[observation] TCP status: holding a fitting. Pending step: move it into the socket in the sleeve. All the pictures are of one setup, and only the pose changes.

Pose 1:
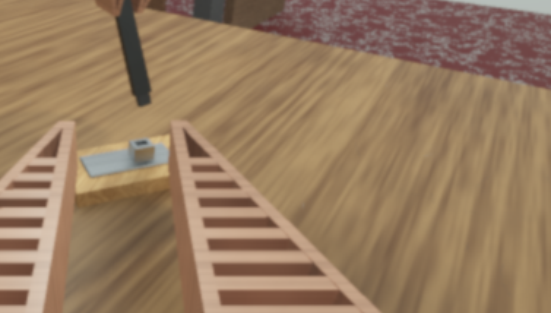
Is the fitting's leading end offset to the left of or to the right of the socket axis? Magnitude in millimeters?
Right, 0.7 mm

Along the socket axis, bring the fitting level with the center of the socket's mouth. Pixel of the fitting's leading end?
[143, 140]

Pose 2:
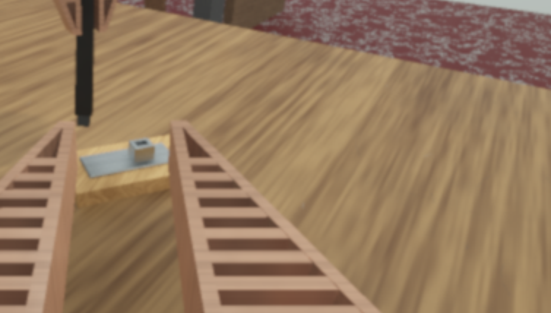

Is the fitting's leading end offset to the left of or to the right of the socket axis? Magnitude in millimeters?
Left, 33.0 mm

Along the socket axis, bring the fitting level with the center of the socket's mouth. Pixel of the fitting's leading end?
[83, 140]

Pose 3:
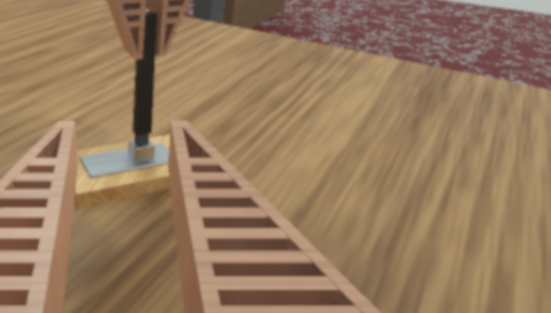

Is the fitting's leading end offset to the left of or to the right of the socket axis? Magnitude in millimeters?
0.0 mm

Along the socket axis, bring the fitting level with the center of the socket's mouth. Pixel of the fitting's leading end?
[141, 143]

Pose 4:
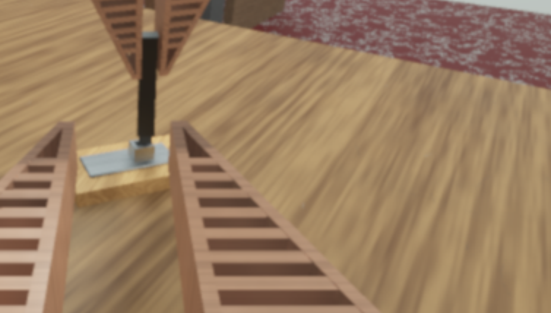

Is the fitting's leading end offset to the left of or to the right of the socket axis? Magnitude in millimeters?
Right, 2.1 mm

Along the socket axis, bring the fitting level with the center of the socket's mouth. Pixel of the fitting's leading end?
[145, 142]
